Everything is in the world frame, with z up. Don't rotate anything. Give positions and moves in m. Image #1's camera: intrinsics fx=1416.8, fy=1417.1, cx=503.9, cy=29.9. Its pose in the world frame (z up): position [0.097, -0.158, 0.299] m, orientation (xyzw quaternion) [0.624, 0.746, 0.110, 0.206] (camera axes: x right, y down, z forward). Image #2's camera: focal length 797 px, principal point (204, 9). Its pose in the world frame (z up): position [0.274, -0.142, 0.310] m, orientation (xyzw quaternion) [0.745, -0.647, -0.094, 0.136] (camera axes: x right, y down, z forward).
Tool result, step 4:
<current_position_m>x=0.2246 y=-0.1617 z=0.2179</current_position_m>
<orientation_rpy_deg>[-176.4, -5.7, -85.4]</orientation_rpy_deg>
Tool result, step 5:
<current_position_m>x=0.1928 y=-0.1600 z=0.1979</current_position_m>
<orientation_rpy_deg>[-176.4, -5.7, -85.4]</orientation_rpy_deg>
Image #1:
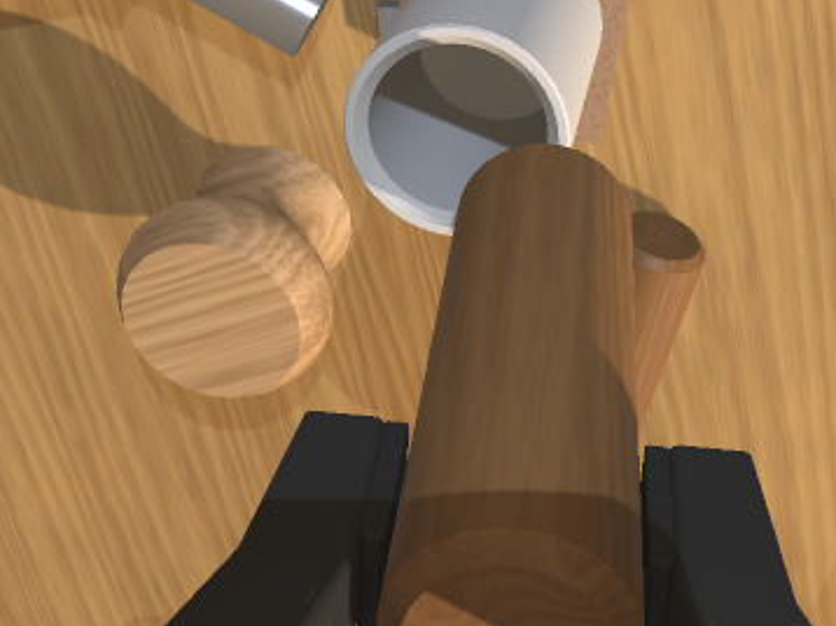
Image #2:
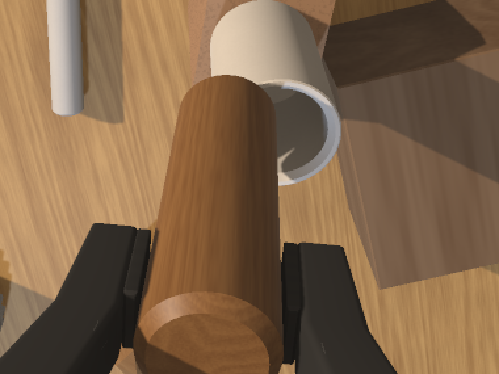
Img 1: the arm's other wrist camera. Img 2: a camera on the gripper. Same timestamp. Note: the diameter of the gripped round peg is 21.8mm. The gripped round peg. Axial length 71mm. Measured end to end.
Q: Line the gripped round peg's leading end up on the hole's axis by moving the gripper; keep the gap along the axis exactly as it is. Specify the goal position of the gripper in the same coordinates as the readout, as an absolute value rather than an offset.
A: x=0.1864 y=-0.1733 z=0.1972
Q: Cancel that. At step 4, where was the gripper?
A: x=0.2246 y=-0.1617 z=0.2179
